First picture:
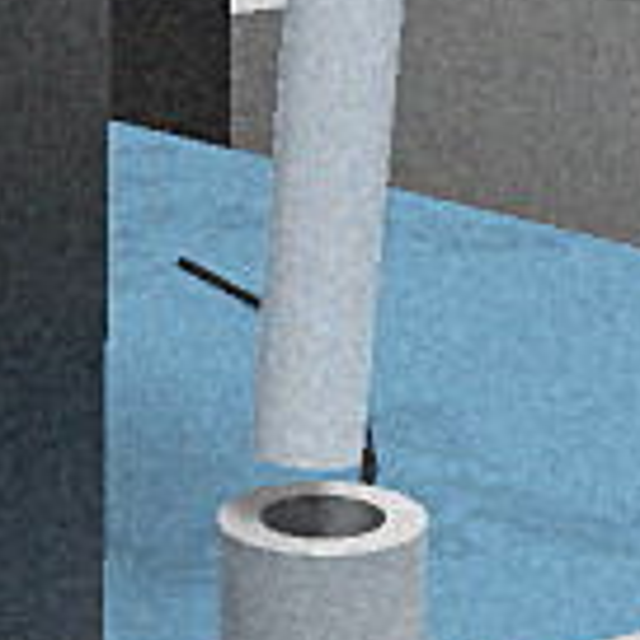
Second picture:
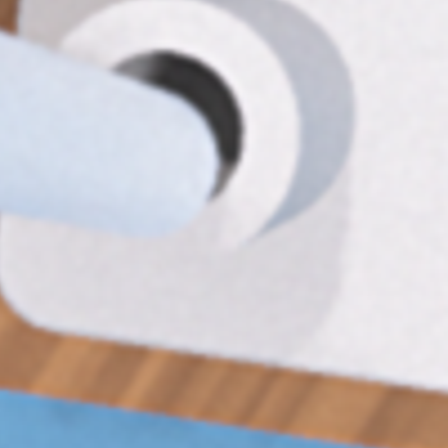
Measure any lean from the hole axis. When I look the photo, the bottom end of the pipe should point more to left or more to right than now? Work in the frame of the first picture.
right
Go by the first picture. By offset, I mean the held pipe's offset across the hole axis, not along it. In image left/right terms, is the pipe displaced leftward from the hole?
Yes
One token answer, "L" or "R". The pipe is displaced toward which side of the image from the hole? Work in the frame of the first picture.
L
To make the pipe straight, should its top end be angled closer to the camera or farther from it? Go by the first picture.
It should be angled closer to the camera.
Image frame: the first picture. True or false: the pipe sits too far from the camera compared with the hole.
False
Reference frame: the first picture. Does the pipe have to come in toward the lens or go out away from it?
out
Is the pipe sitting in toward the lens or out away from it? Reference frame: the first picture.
in
